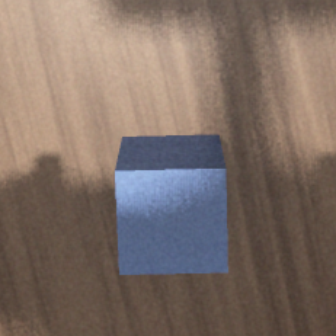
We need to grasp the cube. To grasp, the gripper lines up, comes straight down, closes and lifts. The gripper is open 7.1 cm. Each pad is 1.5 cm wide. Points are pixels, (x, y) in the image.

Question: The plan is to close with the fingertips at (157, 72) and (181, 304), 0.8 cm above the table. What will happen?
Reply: It's held firmly, and lifts cleanly.
